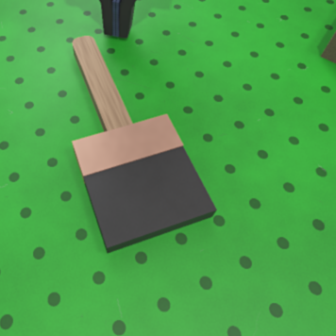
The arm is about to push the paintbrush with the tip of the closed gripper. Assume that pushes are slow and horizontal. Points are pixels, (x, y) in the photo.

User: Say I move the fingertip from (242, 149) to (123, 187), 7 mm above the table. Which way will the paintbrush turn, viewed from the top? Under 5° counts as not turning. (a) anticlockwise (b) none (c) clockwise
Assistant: c
